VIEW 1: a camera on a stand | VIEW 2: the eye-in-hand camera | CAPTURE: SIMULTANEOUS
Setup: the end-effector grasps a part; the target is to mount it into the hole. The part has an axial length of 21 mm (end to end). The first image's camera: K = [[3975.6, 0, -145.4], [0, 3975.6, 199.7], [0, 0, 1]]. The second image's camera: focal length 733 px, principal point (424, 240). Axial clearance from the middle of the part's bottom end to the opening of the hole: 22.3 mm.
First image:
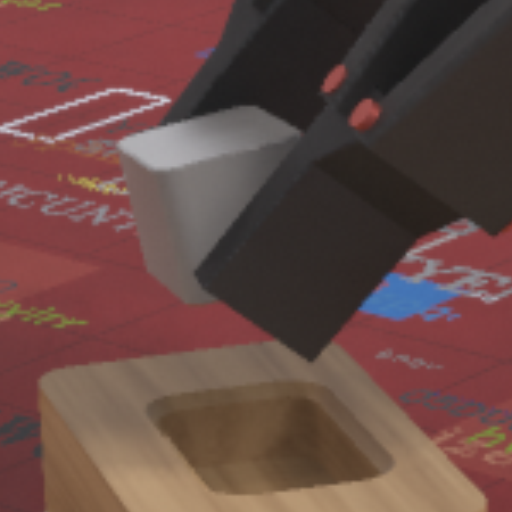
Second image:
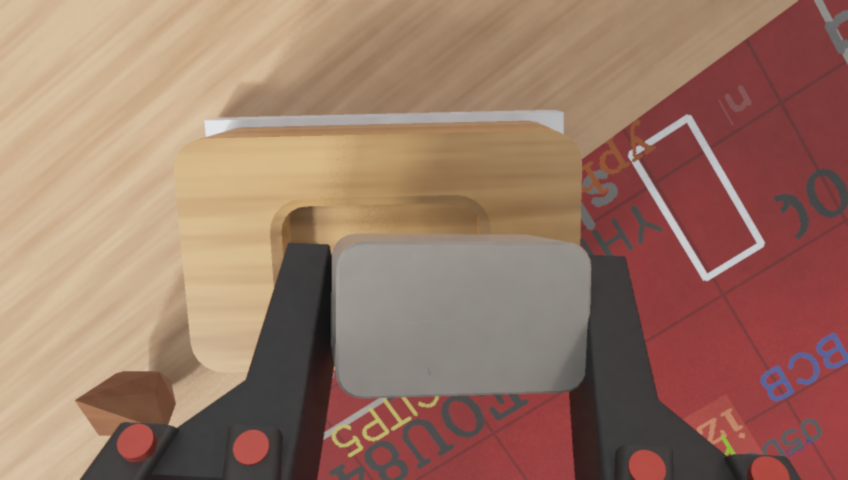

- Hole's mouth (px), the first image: (266, 435)
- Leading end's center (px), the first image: (238, 269)
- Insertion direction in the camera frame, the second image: [0.00, -0.22, 0.97]

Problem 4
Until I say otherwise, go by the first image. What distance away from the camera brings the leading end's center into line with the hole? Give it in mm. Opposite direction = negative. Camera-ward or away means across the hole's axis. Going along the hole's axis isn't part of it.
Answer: -11.0

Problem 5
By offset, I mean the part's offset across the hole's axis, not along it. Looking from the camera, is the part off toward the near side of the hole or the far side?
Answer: Far side
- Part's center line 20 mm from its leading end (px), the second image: (466, 318)

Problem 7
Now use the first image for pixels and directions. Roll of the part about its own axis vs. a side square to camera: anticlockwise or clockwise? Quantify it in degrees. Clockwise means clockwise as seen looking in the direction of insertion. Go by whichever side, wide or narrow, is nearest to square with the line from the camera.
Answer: Anticlockwise, 9 degrees
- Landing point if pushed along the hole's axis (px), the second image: (438, 265)
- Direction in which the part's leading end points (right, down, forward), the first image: [0.25, 0.95, 0.16]
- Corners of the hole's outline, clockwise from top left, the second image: (277, 208), (481, 204), (481, 324), (286, 328)

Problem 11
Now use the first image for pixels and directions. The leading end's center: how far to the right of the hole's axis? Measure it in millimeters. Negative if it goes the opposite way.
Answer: -3.2

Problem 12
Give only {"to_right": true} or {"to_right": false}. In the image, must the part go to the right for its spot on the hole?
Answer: {"to_right": true}
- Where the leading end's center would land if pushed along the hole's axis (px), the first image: (244, 410)

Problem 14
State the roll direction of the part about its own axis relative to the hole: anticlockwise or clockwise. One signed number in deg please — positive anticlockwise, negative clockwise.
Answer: -3
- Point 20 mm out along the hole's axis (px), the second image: (375, 297)

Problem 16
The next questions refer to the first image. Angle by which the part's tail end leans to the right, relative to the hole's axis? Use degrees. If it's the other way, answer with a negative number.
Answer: -11

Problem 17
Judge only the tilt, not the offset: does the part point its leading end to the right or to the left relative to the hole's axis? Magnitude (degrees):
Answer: Right, 11 degrees
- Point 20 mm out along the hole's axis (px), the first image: (261, 307)
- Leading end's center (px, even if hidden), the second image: (441, 299)
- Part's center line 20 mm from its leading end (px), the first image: (206, 139)
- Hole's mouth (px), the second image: (381, 267)

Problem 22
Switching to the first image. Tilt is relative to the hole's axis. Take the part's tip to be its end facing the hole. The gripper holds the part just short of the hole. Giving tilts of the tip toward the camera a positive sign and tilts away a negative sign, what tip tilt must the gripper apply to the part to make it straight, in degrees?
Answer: -7°

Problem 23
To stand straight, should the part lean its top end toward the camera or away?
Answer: toward

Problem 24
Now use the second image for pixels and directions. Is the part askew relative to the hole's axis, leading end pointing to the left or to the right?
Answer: Left

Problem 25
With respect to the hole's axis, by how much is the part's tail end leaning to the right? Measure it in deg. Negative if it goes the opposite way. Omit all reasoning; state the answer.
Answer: +8
